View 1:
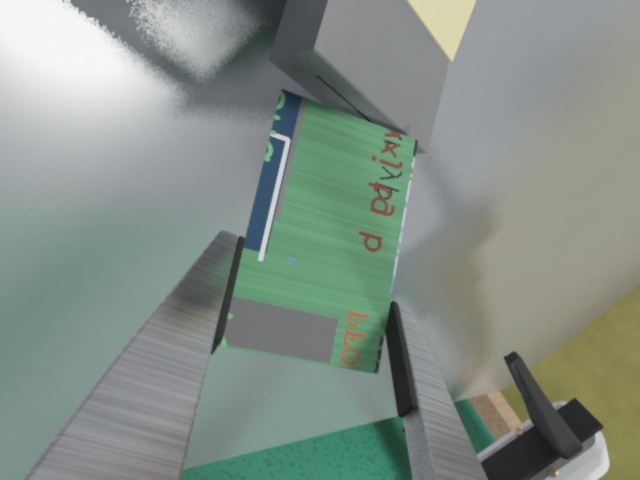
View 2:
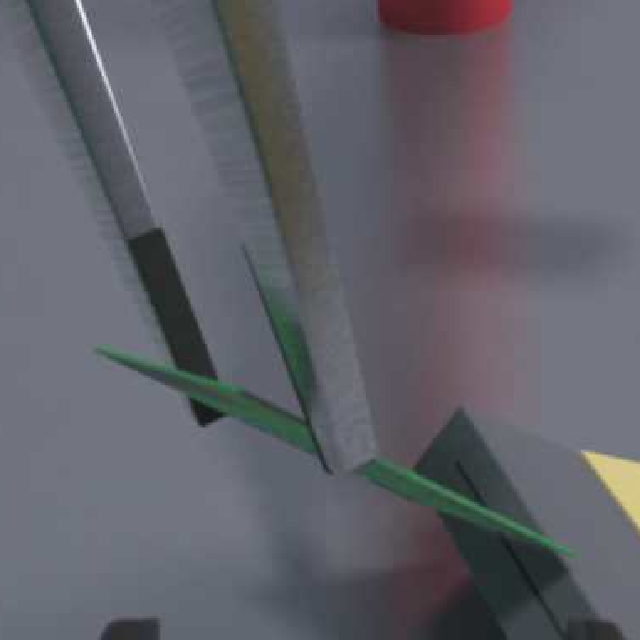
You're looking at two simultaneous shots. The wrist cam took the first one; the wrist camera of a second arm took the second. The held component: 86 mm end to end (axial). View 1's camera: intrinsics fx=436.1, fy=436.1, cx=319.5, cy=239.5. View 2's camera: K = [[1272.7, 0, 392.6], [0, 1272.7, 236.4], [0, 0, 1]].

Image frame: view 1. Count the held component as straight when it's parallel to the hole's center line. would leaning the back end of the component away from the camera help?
yes
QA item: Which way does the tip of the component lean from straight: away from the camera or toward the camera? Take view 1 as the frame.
The tip leans 3° away from the camera.
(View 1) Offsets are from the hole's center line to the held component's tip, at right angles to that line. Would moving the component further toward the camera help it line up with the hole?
No
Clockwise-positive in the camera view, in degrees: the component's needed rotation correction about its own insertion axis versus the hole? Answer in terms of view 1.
29°
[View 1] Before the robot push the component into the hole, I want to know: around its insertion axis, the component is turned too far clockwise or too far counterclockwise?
Too far counterclockwise
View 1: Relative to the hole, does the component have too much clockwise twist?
No.
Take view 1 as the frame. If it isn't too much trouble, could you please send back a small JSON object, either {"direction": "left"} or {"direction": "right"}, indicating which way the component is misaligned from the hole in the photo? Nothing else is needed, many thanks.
{"direction": "left"}
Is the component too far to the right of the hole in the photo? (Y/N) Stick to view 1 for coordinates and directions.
N
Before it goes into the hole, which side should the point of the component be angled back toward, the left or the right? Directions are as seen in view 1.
It should be angled back toward the right.
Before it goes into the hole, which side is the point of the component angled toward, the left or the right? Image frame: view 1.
It's angled toward the left.
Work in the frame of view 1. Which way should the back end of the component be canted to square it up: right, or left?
It should be canted left.
